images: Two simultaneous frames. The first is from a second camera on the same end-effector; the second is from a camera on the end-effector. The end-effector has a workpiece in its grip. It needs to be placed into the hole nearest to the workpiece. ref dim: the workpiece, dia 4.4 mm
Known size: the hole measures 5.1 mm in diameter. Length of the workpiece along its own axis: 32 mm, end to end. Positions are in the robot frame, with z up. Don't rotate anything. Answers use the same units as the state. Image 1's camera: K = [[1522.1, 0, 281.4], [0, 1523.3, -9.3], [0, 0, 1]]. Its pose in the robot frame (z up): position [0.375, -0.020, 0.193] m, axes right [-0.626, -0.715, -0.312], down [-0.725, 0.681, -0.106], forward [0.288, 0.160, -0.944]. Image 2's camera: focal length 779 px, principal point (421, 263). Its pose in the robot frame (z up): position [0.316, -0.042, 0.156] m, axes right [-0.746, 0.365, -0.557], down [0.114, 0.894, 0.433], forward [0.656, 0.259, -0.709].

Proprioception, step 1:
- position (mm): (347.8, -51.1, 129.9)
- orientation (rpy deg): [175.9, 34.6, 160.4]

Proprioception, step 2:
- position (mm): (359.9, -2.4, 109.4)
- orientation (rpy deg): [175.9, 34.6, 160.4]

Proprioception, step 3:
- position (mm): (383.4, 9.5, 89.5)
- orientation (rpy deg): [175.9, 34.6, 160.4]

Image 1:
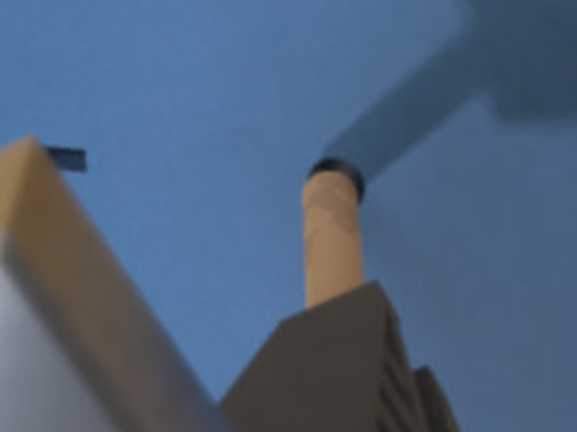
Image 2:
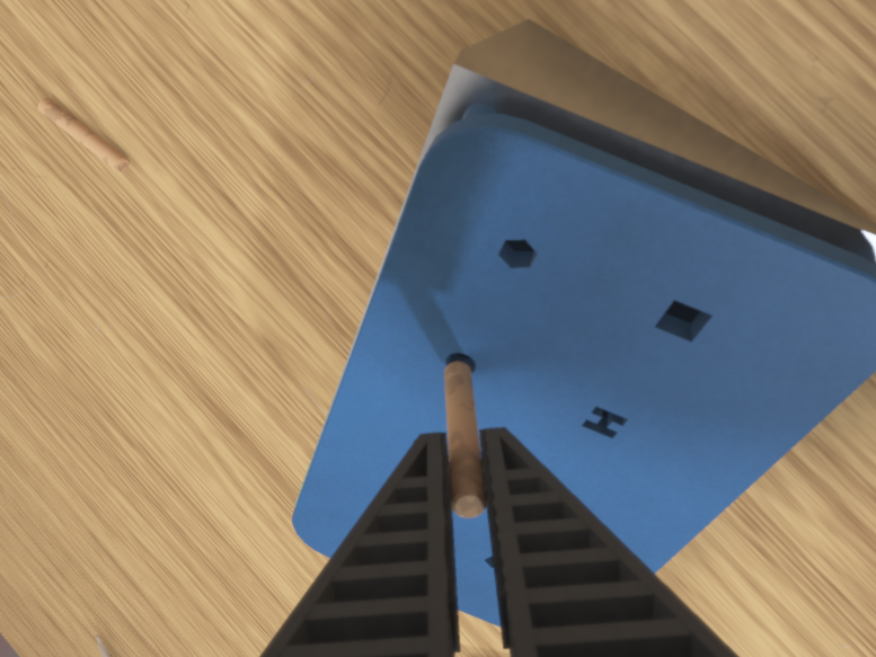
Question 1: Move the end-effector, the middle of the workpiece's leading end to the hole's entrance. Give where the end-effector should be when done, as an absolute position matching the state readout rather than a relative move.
(383.7, 9.1, 87.8)
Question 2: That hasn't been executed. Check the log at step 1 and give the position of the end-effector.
(347.8, -51.1, 129.9)
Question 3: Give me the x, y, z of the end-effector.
(383.4, 9.5, 89.5)
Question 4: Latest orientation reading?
[175.9, 34.6, 160.4]
